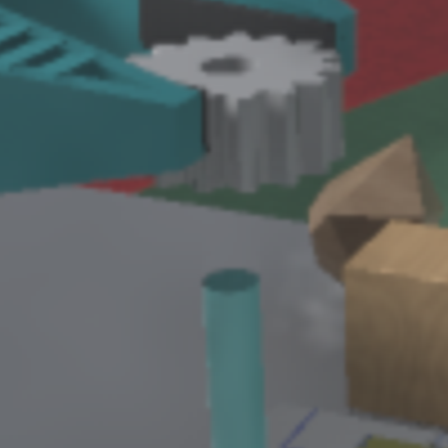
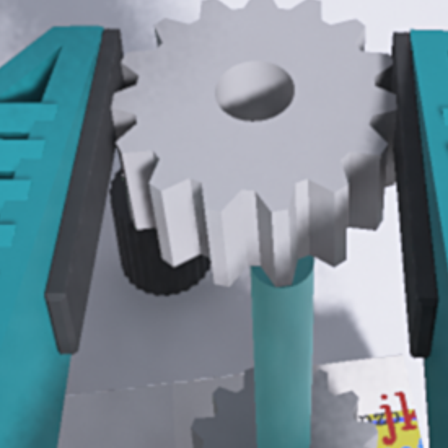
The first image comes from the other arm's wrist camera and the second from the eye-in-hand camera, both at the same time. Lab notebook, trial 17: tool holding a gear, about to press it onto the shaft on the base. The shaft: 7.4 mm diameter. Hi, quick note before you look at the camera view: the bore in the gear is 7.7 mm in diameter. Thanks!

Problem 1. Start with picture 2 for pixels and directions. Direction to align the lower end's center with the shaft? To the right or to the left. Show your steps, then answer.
Lower end at (260, 166), shaft at (282, 259)
Gap along the axis ≈ 16.5 mm
Pushed straight on, it lands at (262, 260)
Its miss has a component of 19.8 px to the left
Scale that way ≈ 8.87 px/mm
Offset = 19.8 / 8.87 = 2.2 mm
Answer: Right

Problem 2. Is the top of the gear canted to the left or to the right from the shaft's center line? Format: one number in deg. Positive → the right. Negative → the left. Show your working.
Lower end at (260, 166)
10 mm back along its center line: (255, 102)
If it were straight, that would be at (258, 100)
The difference has a component of 2.6 px to the left
At about 10.31 px/mm, that's 2.6 / 10.31 = 0.3 mm
Its top leans asin(0.3 / 10) = 2° that way, so its lower end points to the right
Answer: -2
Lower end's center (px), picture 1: (234, 155)
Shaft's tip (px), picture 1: (231, 280)
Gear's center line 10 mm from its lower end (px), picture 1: (230, 79)
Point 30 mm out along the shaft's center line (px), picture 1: (220, 58)
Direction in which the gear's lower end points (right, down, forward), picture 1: [0.04, 0.92, 0.38]
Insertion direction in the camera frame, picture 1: [0.04, 0.91, 0.41]
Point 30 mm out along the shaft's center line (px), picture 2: (281, 74)
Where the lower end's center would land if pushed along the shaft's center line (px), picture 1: (239, 273)
